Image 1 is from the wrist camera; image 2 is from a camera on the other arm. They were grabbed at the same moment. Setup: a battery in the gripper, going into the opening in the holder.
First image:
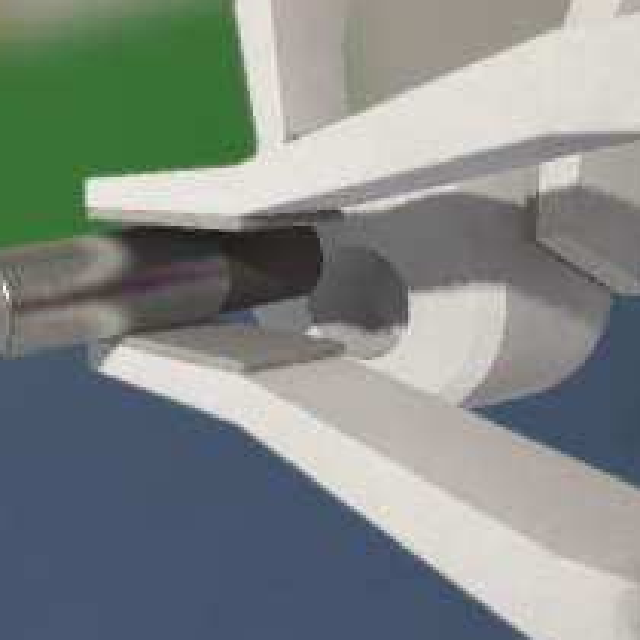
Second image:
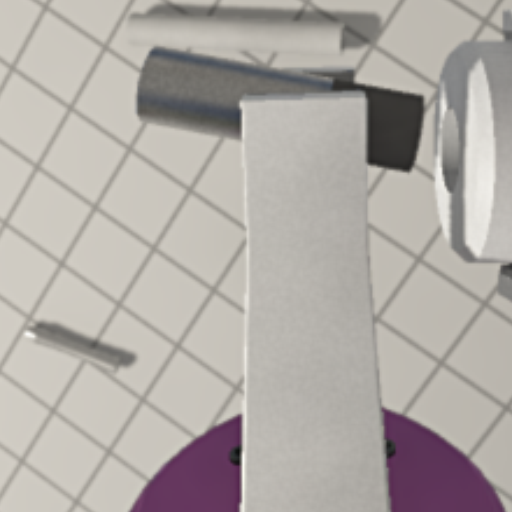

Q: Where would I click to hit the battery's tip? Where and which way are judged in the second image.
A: (417, 134)
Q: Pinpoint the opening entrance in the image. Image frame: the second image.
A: (449, 149)
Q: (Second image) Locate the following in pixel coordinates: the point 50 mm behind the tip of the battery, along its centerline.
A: (148, 83)
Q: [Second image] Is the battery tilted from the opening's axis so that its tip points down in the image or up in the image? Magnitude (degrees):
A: down, 10°
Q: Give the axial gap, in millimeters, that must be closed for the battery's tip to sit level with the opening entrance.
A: 7.7 mm
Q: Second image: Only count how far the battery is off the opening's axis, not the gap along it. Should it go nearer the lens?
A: No
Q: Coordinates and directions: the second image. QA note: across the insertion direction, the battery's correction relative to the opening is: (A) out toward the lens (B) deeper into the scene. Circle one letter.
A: B
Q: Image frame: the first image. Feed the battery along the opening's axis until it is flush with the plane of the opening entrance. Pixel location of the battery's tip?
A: (322, 246)
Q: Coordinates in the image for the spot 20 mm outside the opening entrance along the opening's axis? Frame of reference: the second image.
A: (346, 148)
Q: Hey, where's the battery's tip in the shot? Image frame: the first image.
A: (288, 249)
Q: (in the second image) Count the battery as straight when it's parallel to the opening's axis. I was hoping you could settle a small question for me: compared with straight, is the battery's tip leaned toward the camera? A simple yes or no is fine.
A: Yes
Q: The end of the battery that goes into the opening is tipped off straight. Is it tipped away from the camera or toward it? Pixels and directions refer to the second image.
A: toward
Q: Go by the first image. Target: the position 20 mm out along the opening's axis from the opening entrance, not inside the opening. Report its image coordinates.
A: (261, 314)
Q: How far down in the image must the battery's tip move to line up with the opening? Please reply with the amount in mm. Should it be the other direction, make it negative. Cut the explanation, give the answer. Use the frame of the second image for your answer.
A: 2.8
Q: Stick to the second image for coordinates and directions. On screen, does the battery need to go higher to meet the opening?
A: No
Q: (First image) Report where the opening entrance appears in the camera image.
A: (355, 301)
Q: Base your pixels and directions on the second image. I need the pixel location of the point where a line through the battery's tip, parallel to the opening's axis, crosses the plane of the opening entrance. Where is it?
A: (460, 134)
